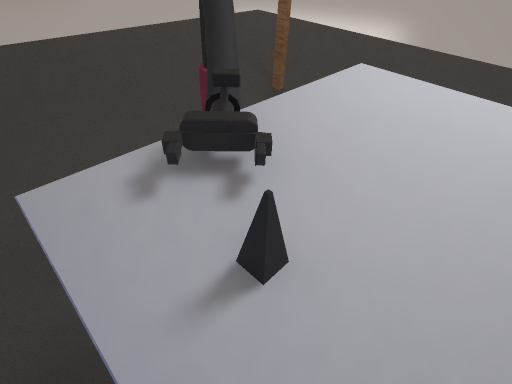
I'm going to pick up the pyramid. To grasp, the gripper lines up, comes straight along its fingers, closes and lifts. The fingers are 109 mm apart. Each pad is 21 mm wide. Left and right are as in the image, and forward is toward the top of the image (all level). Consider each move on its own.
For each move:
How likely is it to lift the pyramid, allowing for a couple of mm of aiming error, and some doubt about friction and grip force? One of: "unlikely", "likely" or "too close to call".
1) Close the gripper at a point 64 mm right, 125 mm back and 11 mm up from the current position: unlikely
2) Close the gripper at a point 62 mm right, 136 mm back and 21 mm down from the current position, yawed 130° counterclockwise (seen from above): likely
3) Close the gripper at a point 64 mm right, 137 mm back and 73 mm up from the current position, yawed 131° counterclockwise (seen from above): unlikely
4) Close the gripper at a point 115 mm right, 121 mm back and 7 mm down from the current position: unlikely
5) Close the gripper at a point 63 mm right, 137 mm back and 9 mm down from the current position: likely
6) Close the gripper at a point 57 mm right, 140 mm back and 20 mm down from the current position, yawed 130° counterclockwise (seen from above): likely
